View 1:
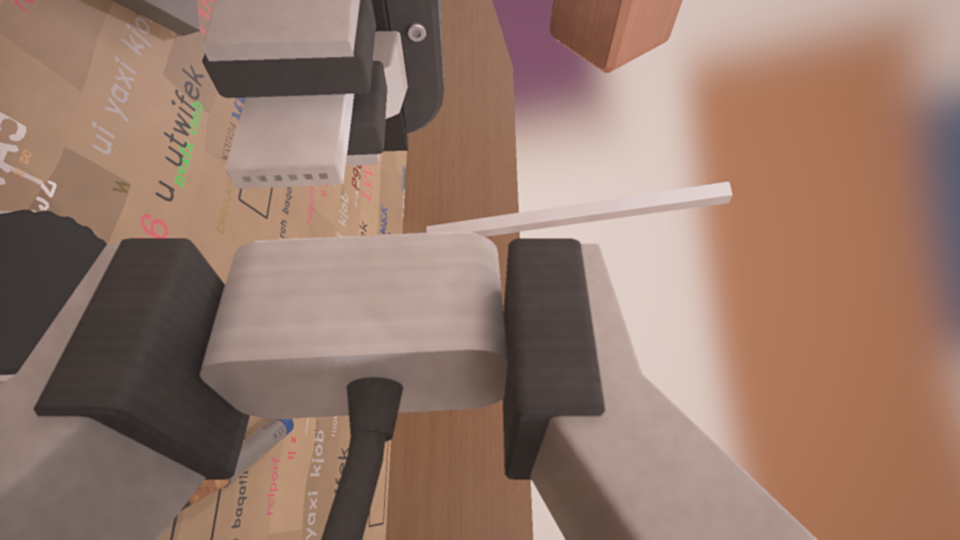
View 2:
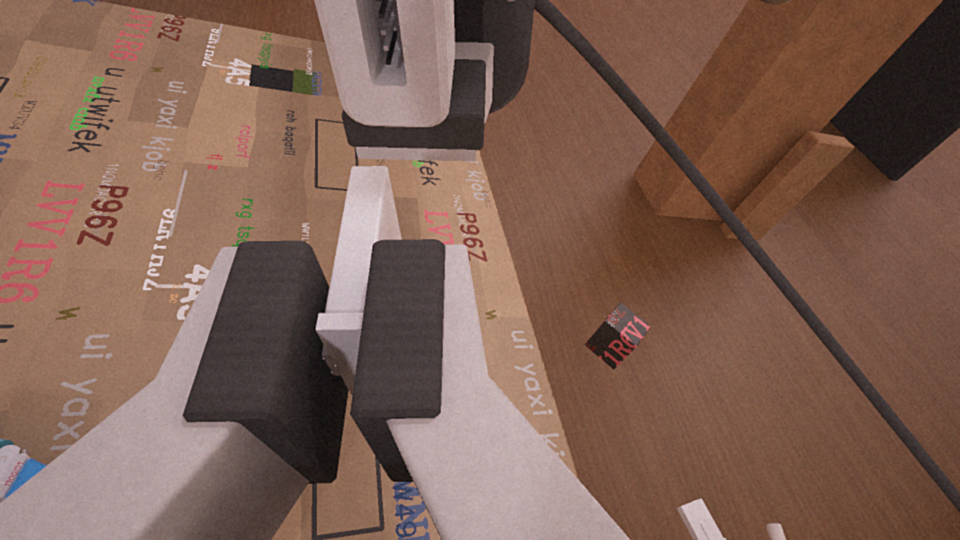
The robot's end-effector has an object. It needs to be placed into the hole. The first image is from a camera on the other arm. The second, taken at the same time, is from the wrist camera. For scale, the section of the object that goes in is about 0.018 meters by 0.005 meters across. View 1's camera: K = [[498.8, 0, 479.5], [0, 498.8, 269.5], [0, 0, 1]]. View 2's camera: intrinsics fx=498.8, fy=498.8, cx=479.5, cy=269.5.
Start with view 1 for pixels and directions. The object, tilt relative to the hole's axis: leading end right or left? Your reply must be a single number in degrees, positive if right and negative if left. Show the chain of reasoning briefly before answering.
Leading end at (285, 177)
10 mm back along its center line: (293, 135)
If it were straight, that would be at (294, 137)
The difference has a component of 1.0 px left
At about 6.13 px/mm, that's 1.0 / 6.13 = 0.2 mm
Its tail end leans asin(0.2 / 10) = 1° that way, so its leading end points right
Final answer: 1
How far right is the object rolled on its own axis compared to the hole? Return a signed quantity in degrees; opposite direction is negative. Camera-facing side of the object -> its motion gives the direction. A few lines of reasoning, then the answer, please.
Across its leading end, its midline runs from (229, 179) to (340, 175)
Matched to the hole, that would run from (229, 179) to (340, 175)
So it's rolled about 0°
Final answer: 0
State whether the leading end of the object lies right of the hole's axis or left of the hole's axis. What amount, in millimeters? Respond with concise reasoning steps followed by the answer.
Leading end at (285, 177), hole at (383, 270)
Gap along the axis ≈ 19.6 mm
Pushed straight in, it lands at (262, 275)
Its miss has a component of 118.9 px left
Scale that way ≈ 7.33 px/mm
Offset = 118.9 / 7.33 = 16.2 mm
Final answer: Left, 16.2 mm
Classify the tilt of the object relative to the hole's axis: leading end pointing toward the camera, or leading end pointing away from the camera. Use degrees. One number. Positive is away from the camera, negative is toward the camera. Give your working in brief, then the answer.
Leading end at (285, 177)
10 mm back along its center line: (293, 135)
If it were straight, that would be at (294, 137)
The difference has a component of 2.0 px toward the camera
At about 4.33 px/mm, that's 2.0 / 4.33 = 0.5 mm
Its tail end leans asin(0.5 / 10) = 3° that way, so its leading end points away from the camera
Final answer: 3
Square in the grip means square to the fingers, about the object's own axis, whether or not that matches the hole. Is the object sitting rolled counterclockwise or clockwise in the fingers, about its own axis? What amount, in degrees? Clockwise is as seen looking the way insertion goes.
0°
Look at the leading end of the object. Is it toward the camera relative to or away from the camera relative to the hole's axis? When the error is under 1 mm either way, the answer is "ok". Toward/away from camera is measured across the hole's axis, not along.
Away
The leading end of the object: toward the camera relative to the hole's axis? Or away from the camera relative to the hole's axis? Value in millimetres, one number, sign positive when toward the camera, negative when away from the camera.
-5.6
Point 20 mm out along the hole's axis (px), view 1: (389, 171)
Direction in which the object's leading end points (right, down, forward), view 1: [0.06, 0.85, -0.53]
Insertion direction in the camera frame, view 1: [0.06, 0.82, -0.57]
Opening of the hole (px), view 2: (380, 29)
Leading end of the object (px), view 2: (379, 208)
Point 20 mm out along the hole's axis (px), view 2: (357, 117)
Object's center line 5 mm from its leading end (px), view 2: (376, 234)
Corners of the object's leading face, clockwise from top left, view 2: (351, 164), (387, 164), (403, 245), (373, 245)
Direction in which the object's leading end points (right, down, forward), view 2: [-0.02, -0.82, 0.57]
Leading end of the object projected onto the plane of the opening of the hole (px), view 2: (395, 125)
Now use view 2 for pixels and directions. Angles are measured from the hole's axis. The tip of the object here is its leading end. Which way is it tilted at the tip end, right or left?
left
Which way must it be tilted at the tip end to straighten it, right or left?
right
